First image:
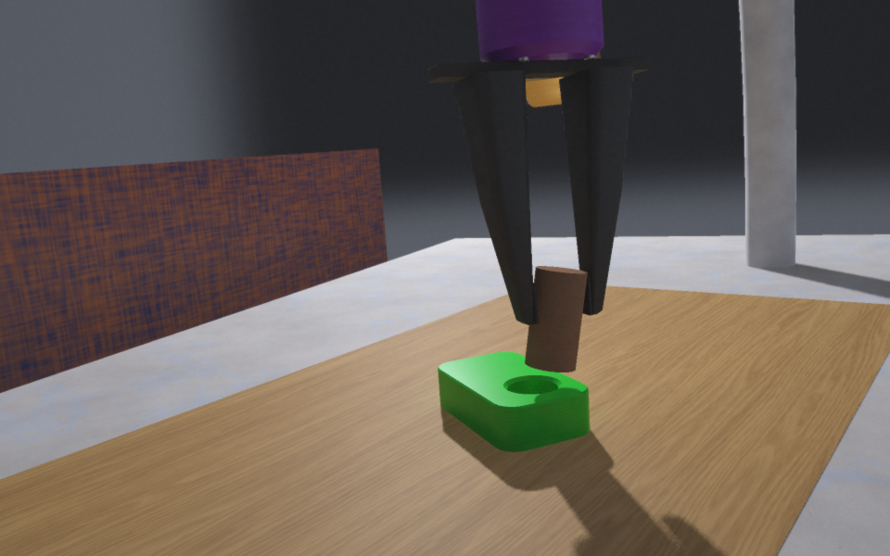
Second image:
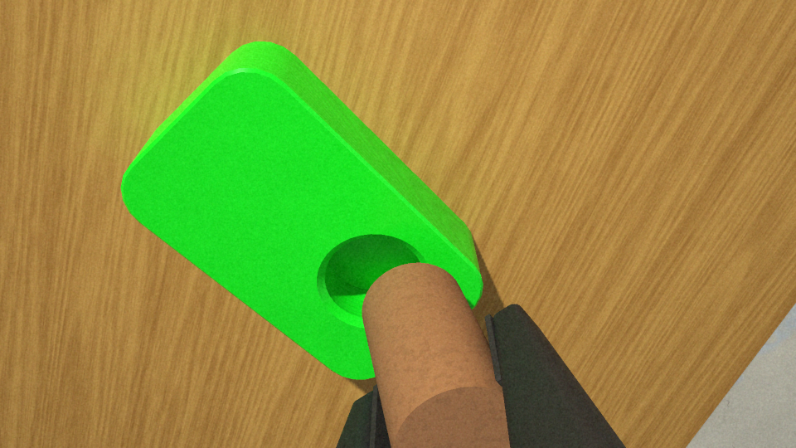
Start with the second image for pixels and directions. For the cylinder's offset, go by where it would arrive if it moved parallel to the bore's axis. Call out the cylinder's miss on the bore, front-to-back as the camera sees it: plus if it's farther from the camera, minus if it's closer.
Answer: +0.8 mm

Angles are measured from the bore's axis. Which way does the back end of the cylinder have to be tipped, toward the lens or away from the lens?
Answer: Away from the lens

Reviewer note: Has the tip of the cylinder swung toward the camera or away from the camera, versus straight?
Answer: The tip has swung 6° away from the camera.

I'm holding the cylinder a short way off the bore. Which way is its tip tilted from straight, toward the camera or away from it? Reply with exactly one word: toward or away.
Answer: away

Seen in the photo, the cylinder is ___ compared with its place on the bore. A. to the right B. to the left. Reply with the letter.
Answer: A

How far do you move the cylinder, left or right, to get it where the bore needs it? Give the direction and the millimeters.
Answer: 9.8 mm left

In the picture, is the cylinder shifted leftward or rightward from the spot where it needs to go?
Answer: It's shifted rightward.

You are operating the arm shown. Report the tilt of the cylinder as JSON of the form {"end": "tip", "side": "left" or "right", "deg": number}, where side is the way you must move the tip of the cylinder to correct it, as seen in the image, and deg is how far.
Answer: {"end": "tip", "side": "right", "deg": 8}

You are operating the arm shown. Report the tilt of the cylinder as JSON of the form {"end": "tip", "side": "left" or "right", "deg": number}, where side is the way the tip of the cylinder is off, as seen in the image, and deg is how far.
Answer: {"end": "tip", "side": "left", "deg": 8}

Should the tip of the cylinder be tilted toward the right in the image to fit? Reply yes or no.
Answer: yes
